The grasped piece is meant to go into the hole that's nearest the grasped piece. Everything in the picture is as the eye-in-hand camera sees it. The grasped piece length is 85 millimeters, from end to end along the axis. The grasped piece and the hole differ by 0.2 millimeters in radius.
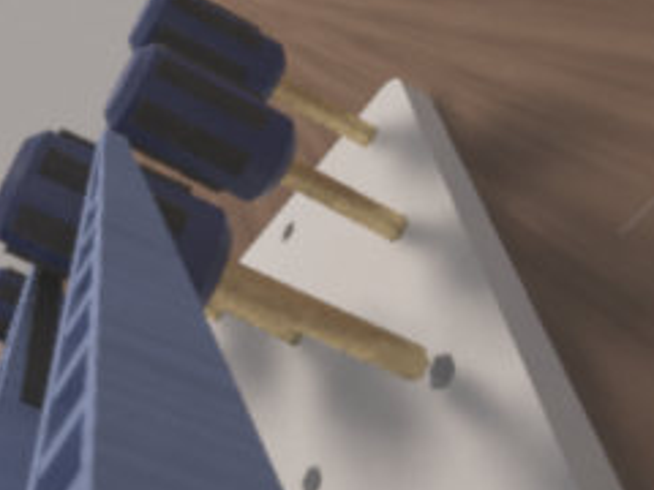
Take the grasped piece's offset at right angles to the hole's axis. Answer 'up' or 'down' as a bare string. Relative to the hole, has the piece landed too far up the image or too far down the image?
down
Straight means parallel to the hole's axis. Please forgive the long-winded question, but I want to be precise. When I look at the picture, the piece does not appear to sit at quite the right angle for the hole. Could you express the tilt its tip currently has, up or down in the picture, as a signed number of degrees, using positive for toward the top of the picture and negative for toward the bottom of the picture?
+2.7°
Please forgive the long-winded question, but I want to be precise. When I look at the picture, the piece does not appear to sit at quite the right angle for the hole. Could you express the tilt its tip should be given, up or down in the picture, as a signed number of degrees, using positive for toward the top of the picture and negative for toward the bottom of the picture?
-2.7°
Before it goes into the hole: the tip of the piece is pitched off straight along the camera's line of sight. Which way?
Toward the lens
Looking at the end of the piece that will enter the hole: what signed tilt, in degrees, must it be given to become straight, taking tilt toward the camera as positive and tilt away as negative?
-6.3°
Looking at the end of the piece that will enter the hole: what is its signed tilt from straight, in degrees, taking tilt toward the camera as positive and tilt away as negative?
6.3°
